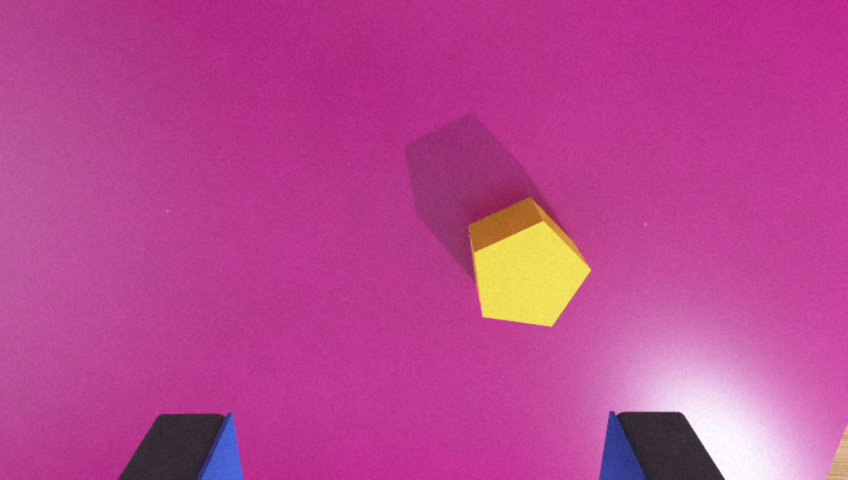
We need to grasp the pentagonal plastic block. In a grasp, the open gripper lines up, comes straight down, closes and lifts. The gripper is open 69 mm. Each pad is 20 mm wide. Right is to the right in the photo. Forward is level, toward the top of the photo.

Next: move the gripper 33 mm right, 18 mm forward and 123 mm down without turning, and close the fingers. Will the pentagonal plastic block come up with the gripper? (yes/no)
no
